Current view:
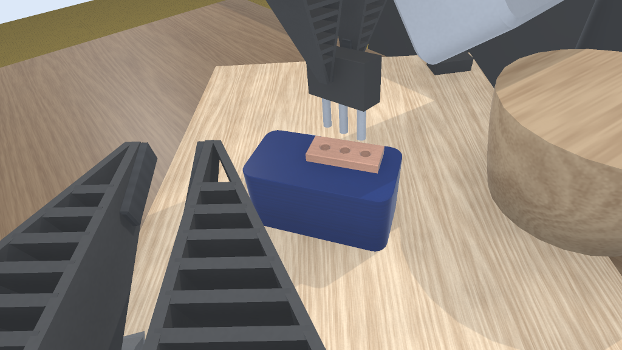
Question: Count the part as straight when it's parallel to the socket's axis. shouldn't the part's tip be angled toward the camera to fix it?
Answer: no
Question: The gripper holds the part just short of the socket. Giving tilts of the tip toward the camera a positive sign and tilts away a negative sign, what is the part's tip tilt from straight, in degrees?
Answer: +7°
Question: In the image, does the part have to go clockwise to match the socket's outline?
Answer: No.
